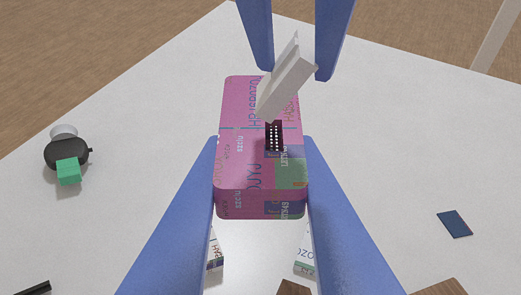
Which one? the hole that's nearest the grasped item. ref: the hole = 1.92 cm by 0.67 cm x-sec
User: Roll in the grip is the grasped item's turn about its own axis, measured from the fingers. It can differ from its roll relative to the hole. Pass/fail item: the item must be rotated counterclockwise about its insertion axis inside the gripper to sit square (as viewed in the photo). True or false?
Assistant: False

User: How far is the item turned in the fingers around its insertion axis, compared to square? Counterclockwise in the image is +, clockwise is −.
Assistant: 29°

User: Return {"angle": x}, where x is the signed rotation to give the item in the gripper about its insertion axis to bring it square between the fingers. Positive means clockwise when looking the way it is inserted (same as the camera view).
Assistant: {"angle": 29}

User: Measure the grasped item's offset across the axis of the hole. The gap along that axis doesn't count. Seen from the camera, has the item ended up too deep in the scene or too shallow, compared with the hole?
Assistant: Too shallow

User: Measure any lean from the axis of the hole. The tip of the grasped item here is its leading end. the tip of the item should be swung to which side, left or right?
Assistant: right

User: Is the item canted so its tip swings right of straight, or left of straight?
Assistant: Left

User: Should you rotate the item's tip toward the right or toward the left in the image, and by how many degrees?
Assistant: Toward the right, 33°

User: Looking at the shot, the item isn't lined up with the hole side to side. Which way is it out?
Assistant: Left

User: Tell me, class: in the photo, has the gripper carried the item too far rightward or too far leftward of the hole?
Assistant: It has carried it too far leftward.

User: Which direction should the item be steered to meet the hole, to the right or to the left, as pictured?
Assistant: It should be steered to the right.

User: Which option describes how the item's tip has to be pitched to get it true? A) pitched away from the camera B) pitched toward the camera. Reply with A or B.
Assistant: A
